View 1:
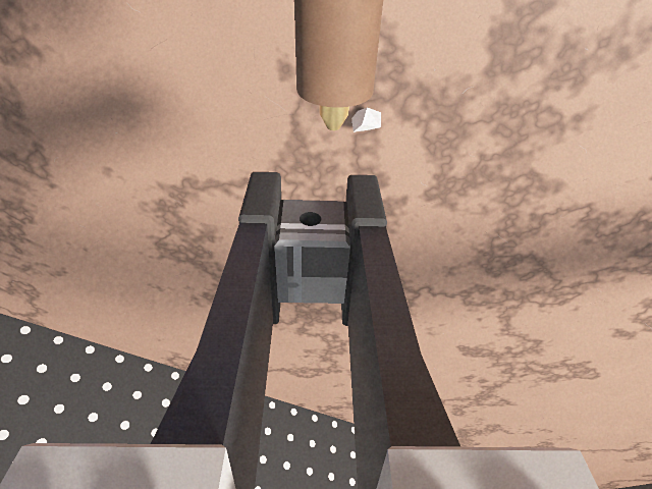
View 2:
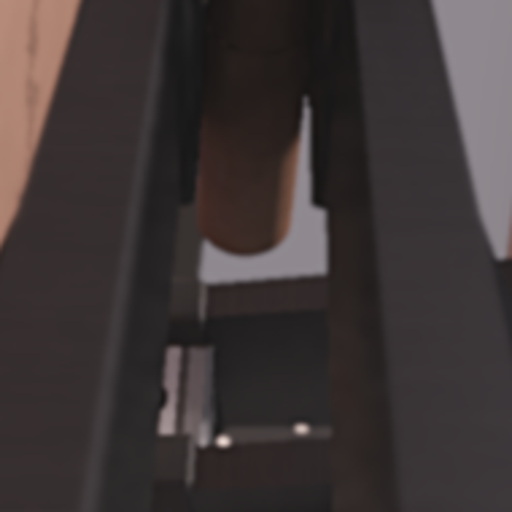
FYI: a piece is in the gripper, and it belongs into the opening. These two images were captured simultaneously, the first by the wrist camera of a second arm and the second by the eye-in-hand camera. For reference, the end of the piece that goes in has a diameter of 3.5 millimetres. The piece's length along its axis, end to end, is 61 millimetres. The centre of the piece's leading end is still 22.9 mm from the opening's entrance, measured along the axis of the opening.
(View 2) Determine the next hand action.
Shift the piece 0.0097 m to the left and 0.0019 m nearer to the camera. Then slide it straight in.
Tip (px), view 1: (333, 127)
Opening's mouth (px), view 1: (310, 218)
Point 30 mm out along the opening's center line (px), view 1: (313, 40)
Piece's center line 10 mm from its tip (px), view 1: (336, 42)
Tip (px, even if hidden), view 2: (242, 248)
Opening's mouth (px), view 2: (150, 398)
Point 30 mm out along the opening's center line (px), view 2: (137, 222)
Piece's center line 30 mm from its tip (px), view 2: (259, 19)
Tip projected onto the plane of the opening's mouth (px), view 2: (239, 376)
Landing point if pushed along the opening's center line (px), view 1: (325, 256)
